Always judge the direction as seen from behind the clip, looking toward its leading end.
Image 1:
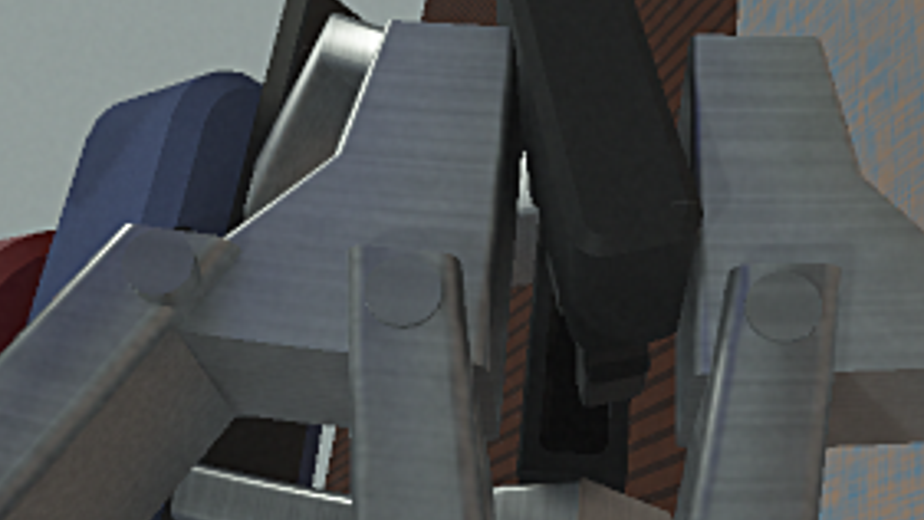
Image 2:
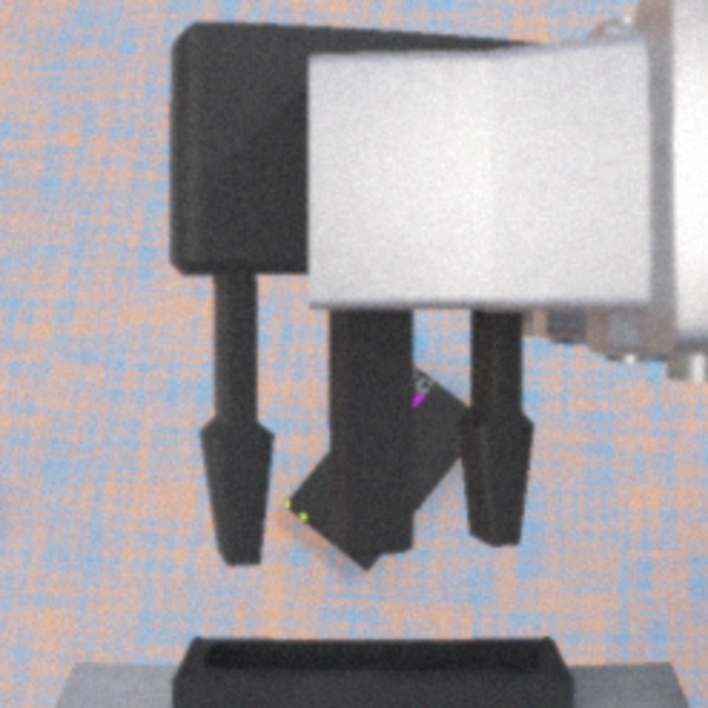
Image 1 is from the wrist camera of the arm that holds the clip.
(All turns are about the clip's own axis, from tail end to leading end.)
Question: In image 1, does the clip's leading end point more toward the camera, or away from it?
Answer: Away
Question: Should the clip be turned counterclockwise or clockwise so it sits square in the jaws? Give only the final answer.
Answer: Clockwise
